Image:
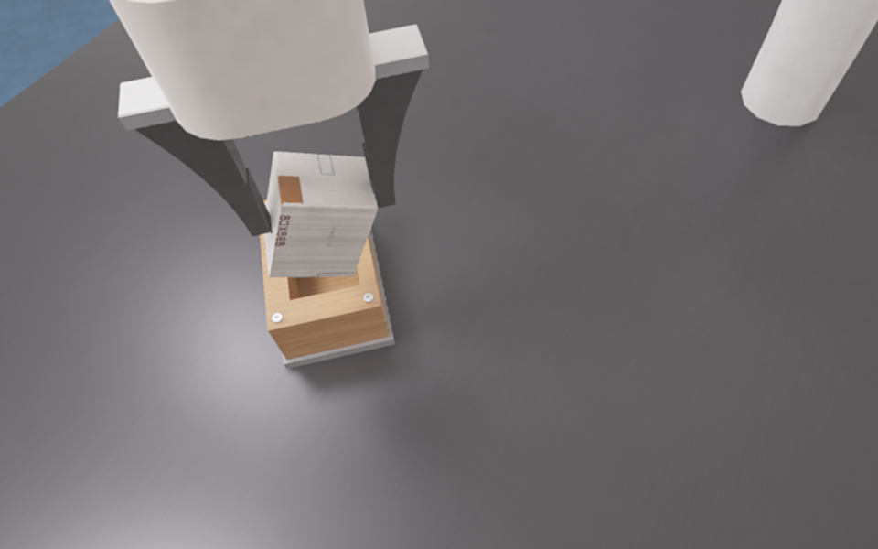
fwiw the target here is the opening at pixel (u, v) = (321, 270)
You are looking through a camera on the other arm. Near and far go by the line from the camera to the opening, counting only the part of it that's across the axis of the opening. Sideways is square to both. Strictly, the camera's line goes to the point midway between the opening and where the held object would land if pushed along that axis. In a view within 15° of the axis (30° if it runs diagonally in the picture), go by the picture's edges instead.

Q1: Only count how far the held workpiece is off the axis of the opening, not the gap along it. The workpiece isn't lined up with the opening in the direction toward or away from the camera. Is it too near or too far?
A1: Too near

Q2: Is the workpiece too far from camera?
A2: No

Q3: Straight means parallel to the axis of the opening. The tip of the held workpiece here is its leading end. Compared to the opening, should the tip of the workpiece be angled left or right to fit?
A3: Right.

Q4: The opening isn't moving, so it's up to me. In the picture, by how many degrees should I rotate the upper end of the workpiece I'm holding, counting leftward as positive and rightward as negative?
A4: 21°
